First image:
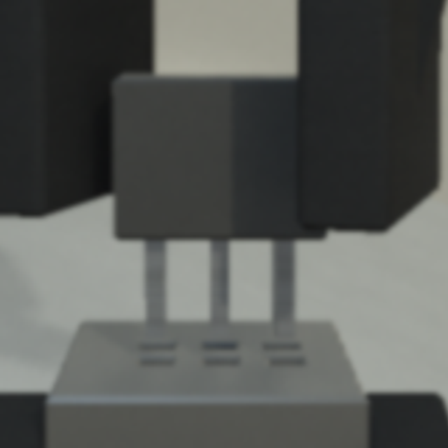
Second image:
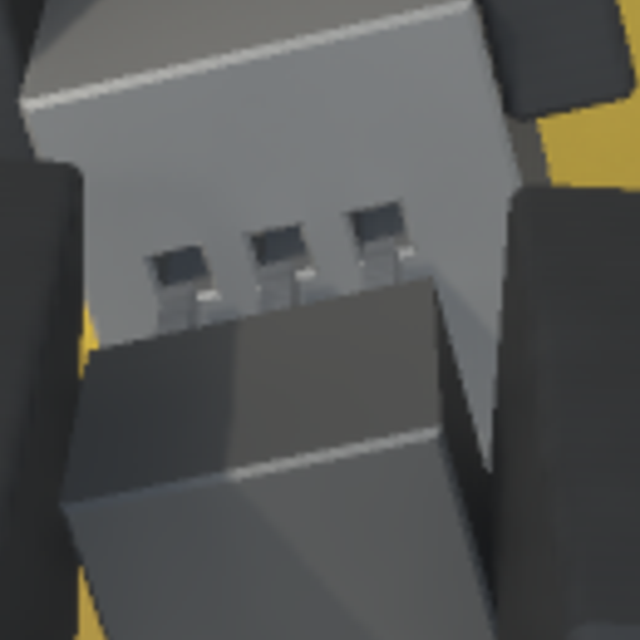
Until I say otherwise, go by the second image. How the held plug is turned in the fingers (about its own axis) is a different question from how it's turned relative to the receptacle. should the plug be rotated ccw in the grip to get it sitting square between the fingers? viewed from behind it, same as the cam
no
